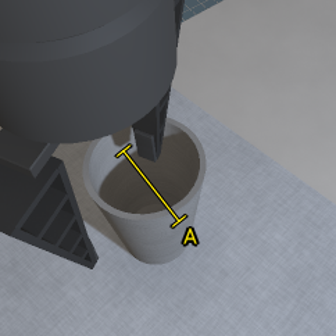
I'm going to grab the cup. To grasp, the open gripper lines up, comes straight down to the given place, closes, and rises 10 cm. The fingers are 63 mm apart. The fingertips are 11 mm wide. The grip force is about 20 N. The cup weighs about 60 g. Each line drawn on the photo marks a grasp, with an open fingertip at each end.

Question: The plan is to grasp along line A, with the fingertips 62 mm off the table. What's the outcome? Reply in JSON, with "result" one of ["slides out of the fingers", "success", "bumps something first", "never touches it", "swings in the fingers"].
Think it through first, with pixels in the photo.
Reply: Open fingertips: (123, 150) and (179, 221)
Way in: a finger hits the cup at (187, 194).
Answer: {"result": "bumps something first"}
